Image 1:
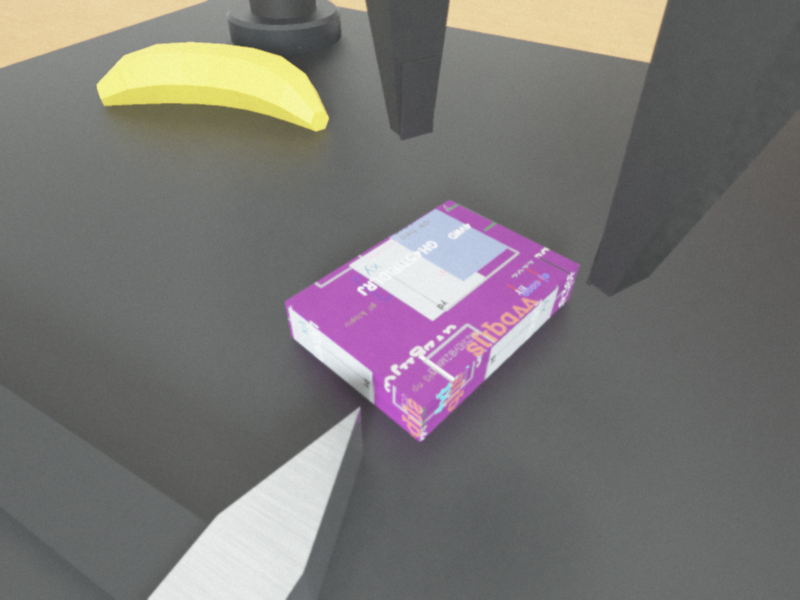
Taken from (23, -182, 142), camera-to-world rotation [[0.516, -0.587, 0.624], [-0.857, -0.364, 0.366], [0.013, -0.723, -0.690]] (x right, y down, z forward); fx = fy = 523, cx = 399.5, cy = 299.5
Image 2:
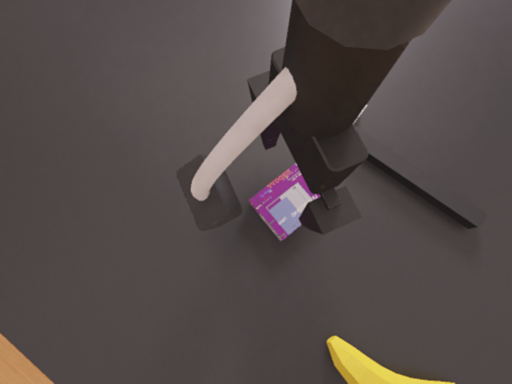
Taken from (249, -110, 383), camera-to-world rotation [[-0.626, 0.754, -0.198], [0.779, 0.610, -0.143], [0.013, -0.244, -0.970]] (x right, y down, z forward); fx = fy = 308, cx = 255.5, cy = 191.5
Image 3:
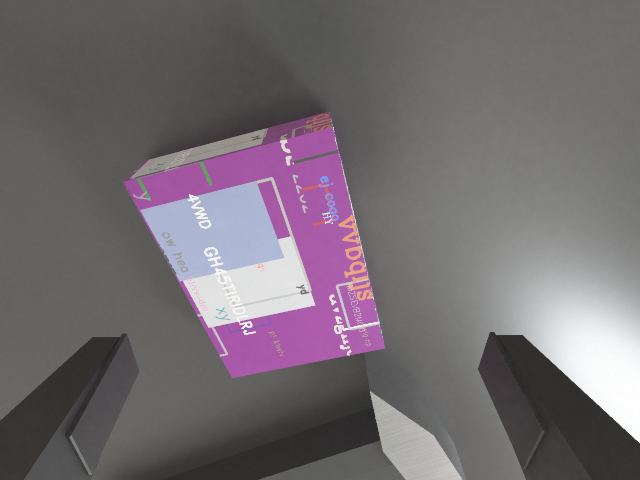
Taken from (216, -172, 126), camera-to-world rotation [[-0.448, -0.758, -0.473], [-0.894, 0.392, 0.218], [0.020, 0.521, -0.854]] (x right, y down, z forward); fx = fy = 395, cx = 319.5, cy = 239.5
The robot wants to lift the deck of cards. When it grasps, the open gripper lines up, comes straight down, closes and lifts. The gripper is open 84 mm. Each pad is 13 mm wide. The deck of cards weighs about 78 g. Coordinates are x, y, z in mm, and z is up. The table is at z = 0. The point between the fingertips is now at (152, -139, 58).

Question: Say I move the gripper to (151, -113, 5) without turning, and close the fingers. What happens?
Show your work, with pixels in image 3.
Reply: Open fingertips: (133, 266) and (361, 266)
Their height above the table: 5 mm
Way in: a finger hits the deck of cards at (367, 272).
Answer: A finger hits the deck of cards on the way in.

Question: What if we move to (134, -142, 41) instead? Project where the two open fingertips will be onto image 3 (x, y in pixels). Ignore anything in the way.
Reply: (206, 340) and (487, 338)

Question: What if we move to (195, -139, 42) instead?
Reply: (31, 174) and (408, 176)
